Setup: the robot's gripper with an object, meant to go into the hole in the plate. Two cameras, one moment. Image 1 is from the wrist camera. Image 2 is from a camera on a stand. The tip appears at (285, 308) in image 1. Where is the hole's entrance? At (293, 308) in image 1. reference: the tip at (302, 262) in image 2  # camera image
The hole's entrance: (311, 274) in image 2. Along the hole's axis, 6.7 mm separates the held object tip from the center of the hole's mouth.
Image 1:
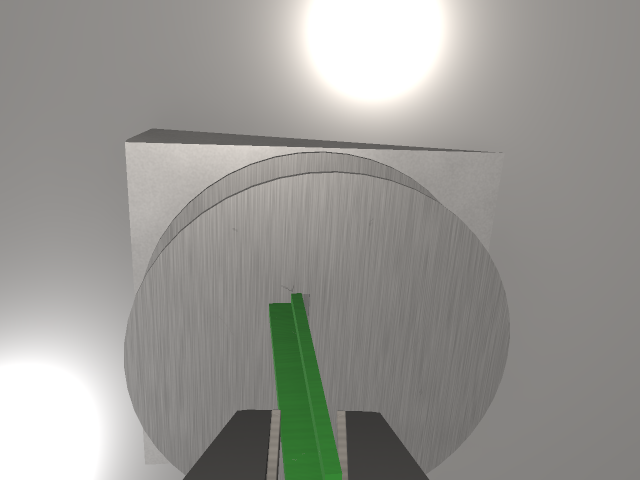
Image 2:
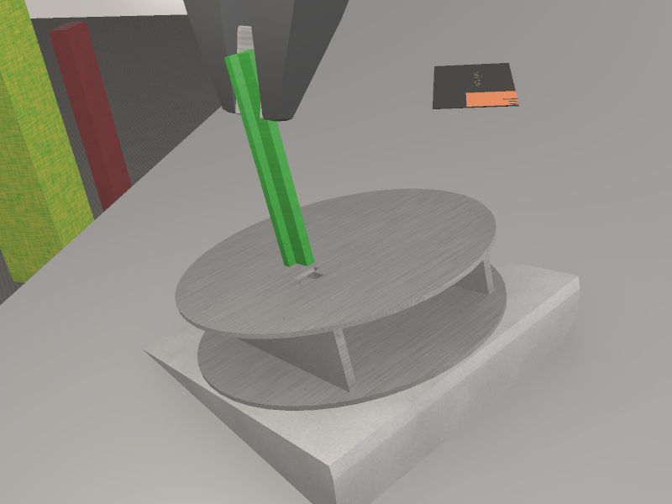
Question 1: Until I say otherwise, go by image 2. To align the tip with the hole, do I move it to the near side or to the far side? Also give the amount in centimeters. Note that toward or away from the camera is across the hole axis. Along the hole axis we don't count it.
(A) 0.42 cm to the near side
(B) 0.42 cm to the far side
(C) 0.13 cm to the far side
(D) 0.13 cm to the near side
B

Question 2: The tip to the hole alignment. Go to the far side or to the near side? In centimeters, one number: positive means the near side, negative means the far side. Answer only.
-0.42

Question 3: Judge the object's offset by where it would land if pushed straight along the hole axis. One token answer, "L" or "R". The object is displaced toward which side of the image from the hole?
L

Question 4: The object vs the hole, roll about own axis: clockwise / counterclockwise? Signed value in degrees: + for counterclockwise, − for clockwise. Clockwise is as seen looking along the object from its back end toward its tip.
1
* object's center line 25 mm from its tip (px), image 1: (293, 359)
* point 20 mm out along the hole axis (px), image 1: (299, 346)
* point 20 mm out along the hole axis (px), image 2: (295, 217)
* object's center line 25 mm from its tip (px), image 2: (282, 187)
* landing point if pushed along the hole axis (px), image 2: (308, 281)
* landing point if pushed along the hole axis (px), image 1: (283, 296)
